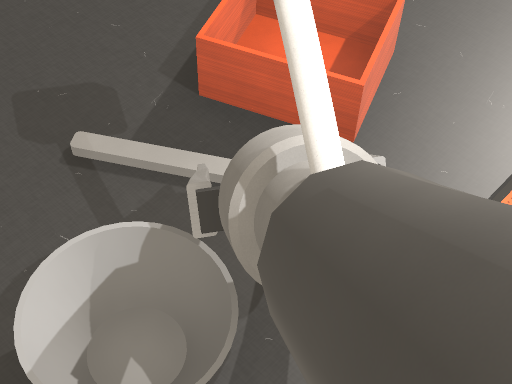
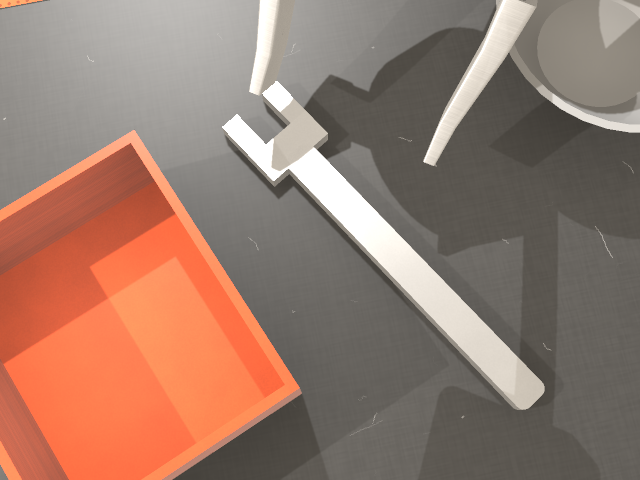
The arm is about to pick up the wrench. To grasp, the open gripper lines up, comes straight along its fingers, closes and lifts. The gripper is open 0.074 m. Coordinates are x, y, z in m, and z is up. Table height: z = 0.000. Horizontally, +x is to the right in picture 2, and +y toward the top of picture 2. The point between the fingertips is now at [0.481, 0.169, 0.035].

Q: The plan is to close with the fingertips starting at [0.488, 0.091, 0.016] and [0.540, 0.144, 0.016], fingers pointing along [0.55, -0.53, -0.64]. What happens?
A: It's held firmly, and lifts cleanly.
